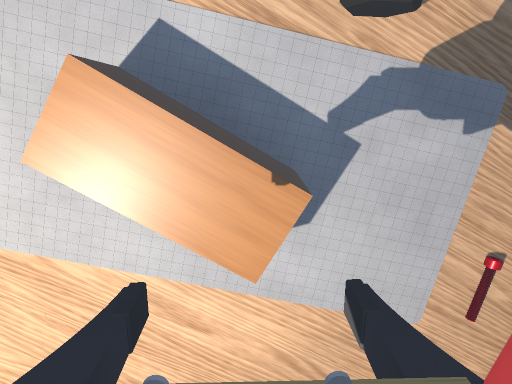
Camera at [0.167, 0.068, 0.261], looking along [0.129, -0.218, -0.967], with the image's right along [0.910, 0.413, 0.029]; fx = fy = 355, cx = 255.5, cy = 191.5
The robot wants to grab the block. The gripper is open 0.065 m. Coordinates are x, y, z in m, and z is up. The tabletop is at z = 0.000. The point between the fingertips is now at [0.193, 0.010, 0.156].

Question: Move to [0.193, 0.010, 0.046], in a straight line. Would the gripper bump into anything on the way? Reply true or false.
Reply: true

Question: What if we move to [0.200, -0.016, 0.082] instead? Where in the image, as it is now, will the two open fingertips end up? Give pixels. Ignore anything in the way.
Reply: [180, 269] and [298, 267]

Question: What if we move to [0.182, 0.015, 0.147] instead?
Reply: [129, 264] and [316, 261]

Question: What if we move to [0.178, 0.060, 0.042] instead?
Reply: [204, 119] and [311, 119]

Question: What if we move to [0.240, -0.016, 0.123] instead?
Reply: [245, 345] and [388, 342]

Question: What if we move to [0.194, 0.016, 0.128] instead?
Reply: [173, 250] and [335, 248]

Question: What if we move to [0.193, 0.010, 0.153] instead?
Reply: [150, 294] and [342, 291]

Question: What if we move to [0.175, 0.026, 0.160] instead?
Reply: [106, 242] and [321, 239]

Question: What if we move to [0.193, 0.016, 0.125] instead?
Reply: [172, 245] and [329, 243]
